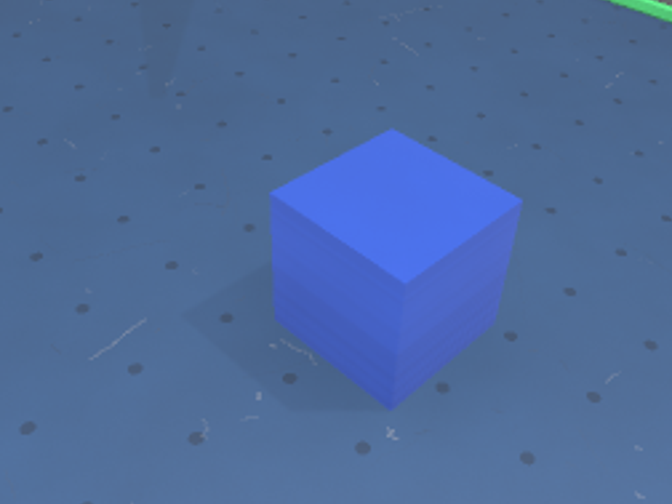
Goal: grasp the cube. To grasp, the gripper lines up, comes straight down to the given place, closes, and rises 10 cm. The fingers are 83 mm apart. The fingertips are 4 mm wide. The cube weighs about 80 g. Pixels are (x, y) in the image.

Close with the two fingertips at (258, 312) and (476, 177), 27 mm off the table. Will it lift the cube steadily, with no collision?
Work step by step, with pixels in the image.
Way in: clear.
The fingers overlap it by 18 mm from their tips.
Width at the pads: 44 mm
Once gripped, the pads press on it head-on.
Weight: about 80 g
Center of mass: (391, 263), 6 mm horizontally from the middle of where it's gripped
The pads can hold that.
Answer: Yes
